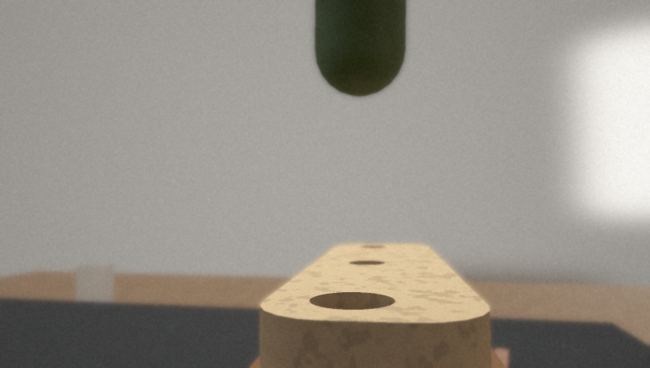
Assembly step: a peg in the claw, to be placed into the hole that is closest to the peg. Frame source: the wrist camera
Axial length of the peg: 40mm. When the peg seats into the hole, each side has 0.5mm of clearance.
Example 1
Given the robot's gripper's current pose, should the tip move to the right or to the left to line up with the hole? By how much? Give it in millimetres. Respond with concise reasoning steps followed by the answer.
Tip at [359, 95], hole at [352, 300]
Gap along the axis ≈ 26.4 mm
Pushed straight in, it lands at [362, 317]
Its miss has a component of 10.2 px to the right
Scale that way ≈ 7.8 px/mm
Offset = 10.2 / 7.8 = 1.3 mm
Answer: Left, 1.3 mm
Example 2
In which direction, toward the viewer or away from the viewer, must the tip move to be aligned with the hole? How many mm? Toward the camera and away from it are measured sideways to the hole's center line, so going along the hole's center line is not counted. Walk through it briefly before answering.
Tip at [359, 95], hole at [352, 300]
Gap along the axis ≈ 26.4 mm
Pushed straight in, it lands at [362, 317]
Its miss has a component of 17.2 px toward the viewer
Scale that way ≈ 1.74 px/mm
Offset = 17.2 / 1.74 = 9.9 mm
Answer: Away, 9.9 mm
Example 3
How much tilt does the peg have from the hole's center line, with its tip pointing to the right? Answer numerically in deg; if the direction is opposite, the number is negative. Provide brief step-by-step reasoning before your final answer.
Tip at [359, 95]
10 mm back along its center line: [360, 11]
If it were straight, that would be at [358, 14]
The difference has a component of 1.6 px to the right
At about 8.31 px/mm, that's 1.6 / 8.31 = 0.2 mm
Its tail end leans asin(0.2 / 10) = 1° that way, so its tip points to the left
Answer: -1
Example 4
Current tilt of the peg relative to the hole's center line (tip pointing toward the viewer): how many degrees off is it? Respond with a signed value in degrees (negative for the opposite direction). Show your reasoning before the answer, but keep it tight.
Tip at [359, 95]
10 mm back along its center line: [360, 11]
If it were straight, that would be at [358, 14]
The difference has a component of 2.5 px toward the viewer
At about 3.55 px/mm, that's 2.5 / 3.55 = 0.7 mm
Its tail end leans asin(0.7 / 10) = 4° that way, so its tip points away from the viewer
Answer: -4
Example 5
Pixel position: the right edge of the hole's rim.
[395, 300]
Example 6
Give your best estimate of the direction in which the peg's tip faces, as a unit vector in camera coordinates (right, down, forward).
[-0.01, 1.00, 0.02]
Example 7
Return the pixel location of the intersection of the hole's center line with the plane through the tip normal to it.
[349, 112]
